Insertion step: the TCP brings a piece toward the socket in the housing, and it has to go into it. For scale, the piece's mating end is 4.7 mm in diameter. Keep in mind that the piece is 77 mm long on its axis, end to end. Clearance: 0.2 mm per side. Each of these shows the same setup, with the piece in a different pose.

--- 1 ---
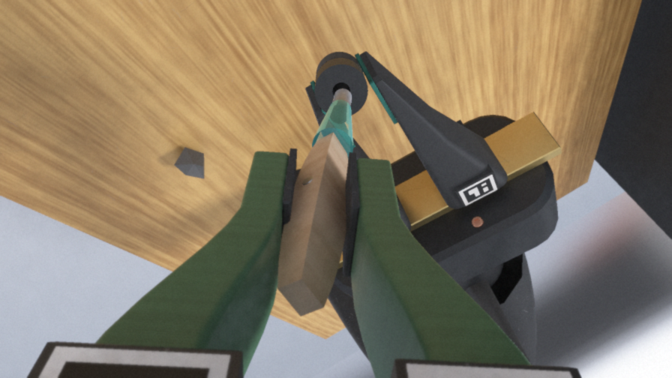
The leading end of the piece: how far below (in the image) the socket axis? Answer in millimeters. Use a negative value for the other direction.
-1.6

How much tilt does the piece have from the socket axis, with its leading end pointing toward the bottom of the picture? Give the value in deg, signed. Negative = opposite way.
-7

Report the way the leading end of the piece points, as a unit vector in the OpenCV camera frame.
[0.09, -0.51, 0.85]

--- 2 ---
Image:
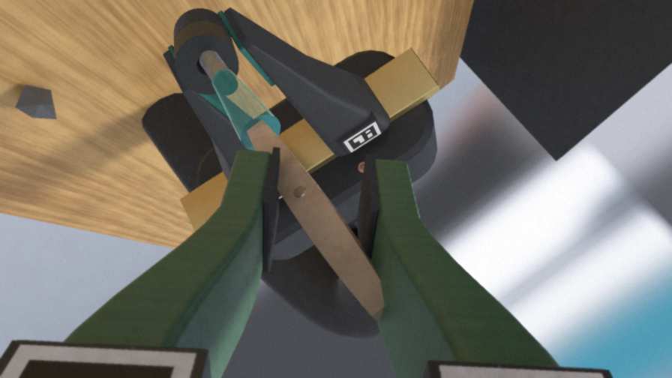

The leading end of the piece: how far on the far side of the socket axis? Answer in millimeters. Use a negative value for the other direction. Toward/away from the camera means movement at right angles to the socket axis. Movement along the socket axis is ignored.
-3.3

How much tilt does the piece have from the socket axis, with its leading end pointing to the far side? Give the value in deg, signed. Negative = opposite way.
-12

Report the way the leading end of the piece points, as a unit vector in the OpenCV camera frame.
[-0.50, -0.65, 0.58]
